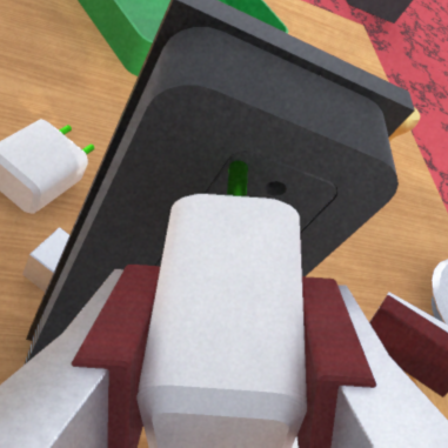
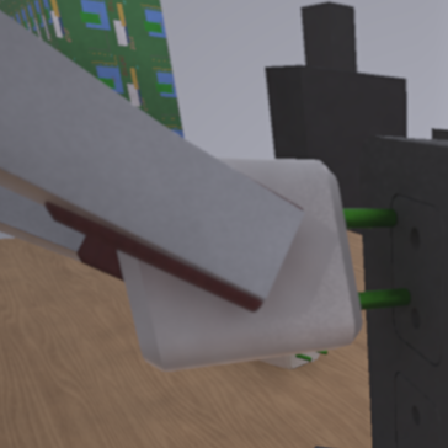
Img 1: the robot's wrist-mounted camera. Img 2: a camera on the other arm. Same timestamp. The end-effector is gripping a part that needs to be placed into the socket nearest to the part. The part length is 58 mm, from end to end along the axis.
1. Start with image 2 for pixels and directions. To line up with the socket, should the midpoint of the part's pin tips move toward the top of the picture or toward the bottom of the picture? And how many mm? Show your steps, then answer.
Leading end at [401, 257], socket at [415, 280]
Gap along the axis ≈ 0.1 mm
Pushed straight in, it lands at [402, 257]
Its miss has a component of 23.8 px toward the top of the picture
Scale that way ≈ 4.28 px/mm
Offset = 23.8 / 4.28 = 5.6 mm
=> 5.6 mm down
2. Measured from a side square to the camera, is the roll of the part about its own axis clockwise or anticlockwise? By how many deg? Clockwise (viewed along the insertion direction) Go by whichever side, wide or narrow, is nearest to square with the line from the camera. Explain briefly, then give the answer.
Across its leading end, its midline runs from [393, 209] to [409, 304]
Square to the camera, that would run from [396, 207] to [406, 305]
So it's rolled about 10° anticlockwise
=> 10° anticlockwise
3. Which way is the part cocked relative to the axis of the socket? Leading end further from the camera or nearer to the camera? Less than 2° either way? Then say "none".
none
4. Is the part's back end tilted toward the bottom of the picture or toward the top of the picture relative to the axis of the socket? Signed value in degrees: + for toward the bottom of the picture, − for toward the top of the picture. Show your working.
Leading end at [401, 257]
50 mm back along its center line: [170, 270]
If it were straight, that would be at [170, 270]
The difference has a component of 0.0 px toward the top of the picture
At about 5.24 px/mm, that's 0.0 / 5.24 = 0.0 mm
Its back end leans asin(0.0 / 50) = 0° that way
=> 0
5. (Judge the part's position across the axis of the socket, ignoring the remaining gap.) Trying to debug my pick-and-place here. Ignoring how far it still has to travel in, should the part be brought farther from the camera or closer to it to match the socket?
Closer
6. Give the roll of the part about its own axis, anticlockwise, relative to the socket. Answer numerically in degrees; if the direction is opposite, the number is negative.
+23
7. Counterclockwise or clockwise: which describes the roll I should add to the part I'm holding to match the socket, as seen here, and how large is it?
Clockwise, 23°.
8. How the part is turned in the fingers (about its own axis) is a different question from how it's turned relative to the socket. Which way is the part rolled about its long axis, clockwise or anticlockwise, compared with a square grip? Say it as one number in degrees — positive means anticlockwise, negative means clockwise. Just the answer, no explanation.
0
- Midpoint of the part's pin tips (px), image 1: [236, 192]
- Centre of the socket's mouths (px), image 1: [257, 210]
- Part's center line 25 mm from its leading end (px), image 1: [230, 280]
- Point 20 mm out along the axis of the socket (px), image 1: [255, 277]
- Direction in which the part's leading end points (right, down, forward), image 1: [0.05, -0.71, 0.70]
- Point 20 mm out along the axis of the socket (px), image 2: [332, 287]
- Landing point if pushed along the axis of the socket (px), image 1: [236, 191]
